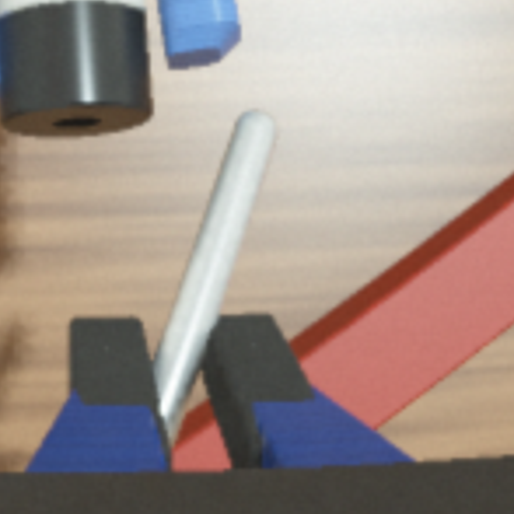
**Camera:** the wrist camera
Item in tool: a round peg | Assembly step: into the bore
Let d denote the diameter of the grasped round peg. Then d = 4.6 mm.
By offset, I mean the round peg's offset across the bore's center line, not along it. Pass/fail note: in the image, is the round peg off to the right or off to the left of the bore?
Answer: Off to the right
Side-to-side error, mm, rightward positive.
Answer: 19 mm
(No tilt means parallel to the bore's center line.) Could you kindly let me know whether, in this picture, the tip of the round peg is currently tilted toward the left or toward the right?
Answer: The tip is tilted toward the right.
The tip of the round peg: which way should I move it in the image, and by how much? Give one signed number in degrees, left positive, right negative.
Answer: 22°
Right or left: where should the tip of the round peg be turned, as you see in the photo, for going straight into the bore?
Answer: left
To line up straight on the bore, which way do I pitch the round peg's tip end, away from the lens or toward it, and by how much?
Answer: Toward the lens, 12°
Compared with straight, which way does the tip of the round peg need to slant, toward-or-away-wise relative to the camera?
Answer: Toward the camera
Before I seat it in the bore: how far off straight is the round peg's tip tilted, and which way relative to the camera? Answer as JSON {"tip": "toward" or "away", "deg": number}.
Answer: {"tip": "away", "deg": 12}
